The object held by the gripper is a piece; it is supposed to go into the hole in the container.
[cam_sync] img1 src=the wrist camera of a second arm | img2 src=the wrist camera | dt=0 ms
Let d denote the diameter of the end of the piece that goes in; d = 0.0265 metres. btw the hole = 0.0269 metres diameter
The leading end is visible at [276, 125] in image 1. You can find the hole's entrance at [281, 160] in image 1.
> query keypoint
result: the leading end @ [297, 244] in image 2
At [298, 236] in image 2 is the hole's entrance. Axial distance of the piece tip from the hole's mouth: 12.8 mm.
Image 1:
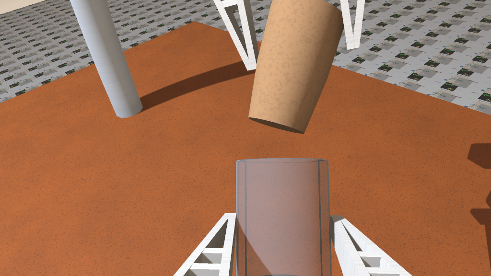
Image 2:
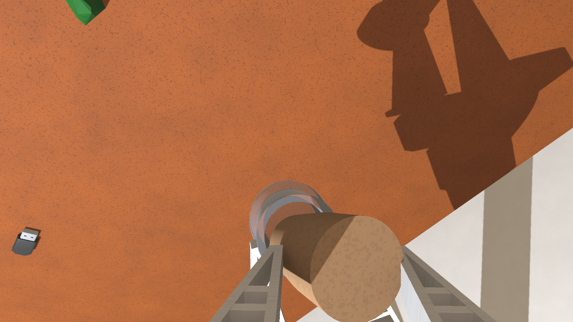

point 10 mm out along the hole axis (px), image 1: [281, 133]
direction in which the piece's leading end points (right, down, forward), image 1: [-0.28, 0.96, -0.03]
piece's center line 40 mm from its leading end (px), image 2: [353, 267]
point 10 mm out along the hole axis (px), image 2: [301, 240]
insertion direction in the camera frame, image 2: [-0.06, 0.03, 1.00]
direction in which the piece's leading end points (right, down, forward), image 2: [-0.35, 0.04, 0.94]
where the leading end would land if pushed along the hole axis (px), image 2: [294, 238]
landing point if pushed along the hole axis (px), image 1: [276, 160]
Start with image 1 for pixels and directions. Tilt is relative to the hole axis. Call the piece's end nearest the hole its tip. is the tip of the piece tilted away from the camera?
yes
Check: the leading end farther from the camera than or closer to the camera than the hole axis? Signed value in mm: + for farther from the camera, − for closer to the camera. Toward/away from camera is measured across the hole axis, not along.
-0.6
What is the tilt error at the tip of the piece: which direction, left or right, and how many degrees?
Left, 16.5°
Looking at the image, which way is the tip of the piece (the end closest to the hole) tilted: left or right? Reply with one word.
left
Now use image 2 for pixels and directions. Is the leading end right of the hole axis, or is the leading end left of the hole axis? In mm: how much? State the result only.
left, 1.7 mm
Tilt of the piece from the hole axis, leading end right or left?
left
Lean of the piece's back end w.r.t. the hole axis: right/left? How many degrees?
right, 16.9°
